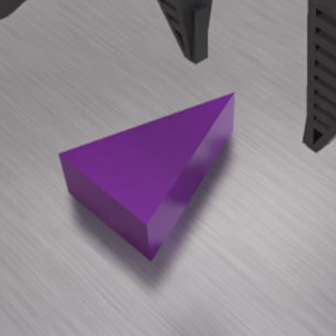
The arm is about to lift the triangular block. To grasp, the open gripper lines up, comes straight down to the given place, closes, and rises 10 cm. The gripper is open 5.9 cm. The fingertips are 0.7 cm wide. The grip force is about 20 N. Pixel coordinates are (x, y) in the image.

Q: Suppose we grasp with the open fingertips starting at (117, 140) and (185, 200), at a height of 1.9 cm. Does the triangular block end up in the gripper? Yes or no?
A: Yes
